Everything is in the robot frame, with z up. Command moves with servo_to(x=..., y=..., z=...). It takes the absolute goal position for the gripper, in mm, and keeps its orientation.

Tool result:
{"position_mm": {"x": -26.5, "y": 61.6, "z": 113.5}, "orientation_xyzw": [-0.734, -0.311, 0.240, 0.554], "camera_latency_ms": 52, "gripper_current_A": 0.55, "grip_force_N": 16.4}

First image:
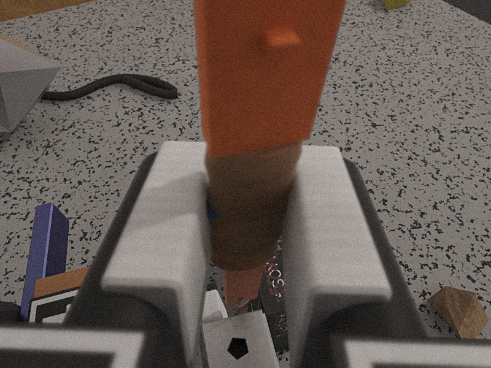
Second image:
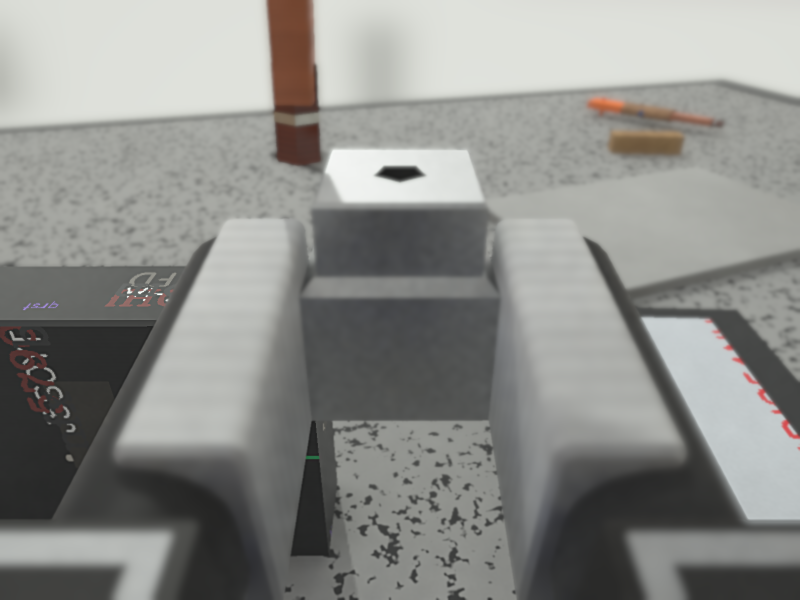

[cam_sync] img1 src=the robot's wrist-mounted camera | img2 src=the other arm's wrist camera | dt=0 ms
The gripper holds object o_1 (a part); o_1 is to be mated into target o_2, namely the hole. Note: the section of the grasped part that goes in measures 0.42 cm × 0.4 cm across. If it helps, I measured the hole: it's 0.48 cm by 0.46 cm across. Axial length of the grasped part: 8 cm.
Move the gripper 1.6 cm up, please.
servo_to(x=-26.5, y=61.6, z=129.5)

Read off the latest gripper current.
0.55 A
